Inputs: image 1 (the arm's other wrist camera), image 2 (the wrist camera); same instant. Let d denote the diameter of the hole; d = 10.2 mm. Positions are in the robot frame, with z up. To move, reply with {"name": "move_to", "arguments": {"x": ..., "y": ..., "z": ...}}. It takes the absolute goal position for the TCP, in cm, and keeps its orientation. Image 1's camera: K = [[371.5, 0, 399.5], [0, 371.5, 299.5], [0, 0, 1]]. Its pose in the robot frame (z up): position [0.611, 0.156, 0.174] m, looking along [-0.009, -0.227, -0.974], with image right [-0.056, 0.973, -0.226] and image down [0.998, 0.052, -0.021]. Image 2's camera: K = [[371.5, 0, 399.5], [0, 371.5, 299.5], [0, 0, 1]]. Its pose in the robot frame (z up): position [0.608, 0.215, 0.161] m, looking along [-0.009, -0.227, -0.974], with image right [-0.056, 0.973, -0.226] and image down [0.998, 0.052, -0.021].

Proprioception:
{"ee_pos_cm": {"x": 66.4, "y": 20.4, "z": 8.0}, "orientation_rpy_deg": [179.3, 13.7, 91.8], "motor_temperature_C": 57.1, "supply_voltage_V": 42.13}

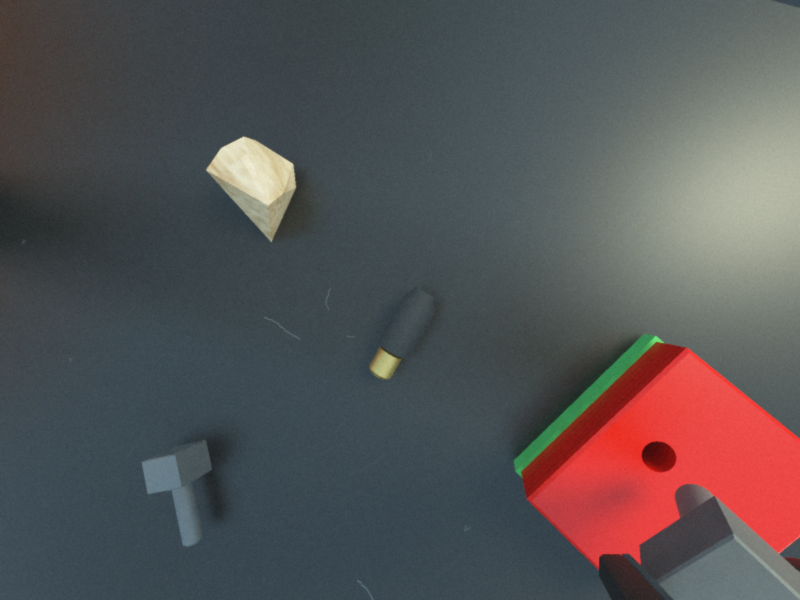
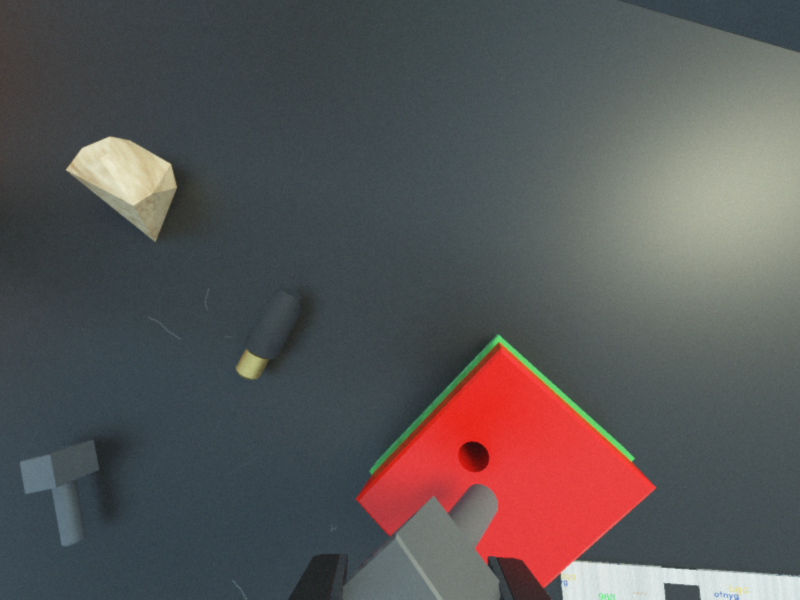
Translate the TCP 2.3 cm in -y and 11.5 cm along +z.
{"name": "move_to", "arguments": {"x": 66.4, "y": 18.1, "z": 19.5}}
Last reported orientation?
[179.3, 13.7, 91.8]
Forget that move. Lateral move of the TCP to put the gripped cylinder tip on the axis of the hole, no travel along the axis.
{"name": "move_to", "arguments": {"x": 65.8, "y": 20.1, "z": 8.0}}
